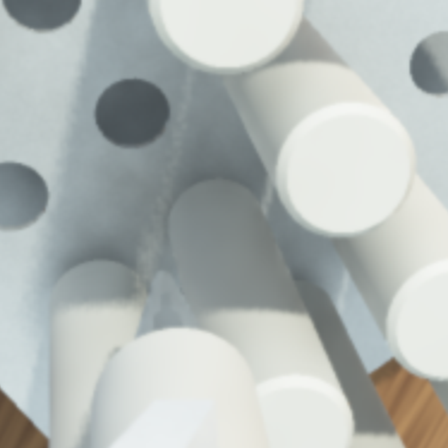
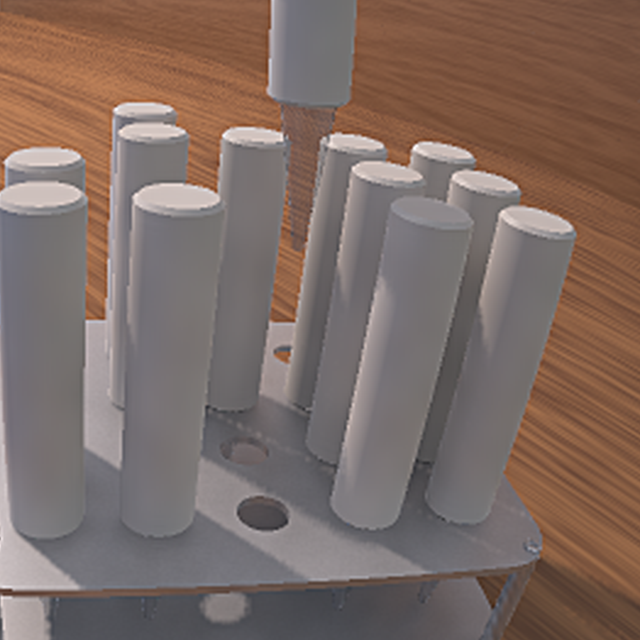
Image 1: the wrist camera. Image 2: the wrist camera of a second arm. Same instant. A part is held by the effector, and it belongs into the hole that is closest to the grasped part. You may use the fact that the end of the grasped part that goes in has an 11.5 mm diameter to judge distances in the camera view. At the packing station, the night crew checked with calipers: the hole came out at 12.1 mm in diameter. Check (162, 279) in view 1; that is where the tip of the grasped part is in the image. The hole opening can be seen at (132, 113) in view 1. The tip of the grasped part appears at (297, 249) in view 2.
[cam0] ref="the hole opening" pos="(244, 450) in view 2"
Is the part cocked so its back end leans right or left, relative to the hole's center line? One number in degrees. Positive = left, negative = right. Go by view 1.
2

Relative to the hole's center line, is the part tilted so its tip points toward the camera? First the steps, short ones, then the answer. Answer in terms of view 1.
If it were straight, the part would be seen about 24° from end-on
It's seen about 22° from end-on
Its back end leans 24 - 22 = 2° toward the camera, so its tip points away from the camera
Answer: No

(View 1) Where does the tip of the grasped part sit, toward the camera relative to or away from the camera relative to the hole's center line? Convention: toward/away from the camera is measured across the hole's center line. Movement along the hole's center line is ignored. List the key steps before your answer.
View 1: tip at (162, 279), hole at (132, 113)
View 2: tip at (297, 249), hole at (244, 450)
Let g be the gap along the axis, d the offset away from view 1's camera, and s the offset to the right in view 1
s ≈ -0.6 mm
In view 1 it looks 21.1 mm out along the axis: 0.29 g + 0.96 d = 21.1
In view 2 it looks 43.5 mm out along the axis: 0.82 g - 0.09 d + 0.57 s = 43.5
Solving: g = 54.1 mm, d = 5.6 mm
Answer: Away
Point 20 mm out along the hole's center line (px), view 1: (140, 151)
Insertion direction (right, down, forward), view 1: [-0.28, -0.29, 0.91]
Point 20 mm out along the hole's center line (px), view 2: (254, 380)
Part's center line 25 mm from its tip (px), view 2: (306, 135)
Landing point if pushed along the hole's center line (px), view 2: (266, 456)
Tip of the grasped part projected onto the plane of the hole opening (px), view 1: (136, 146)
